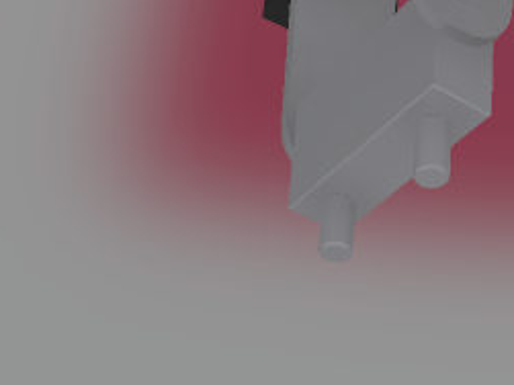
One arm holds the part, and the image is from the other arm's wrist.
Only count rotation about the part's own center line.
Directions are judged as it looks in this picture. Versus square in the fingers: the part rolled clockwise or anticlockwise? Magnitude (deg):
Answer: clockwise, 6°
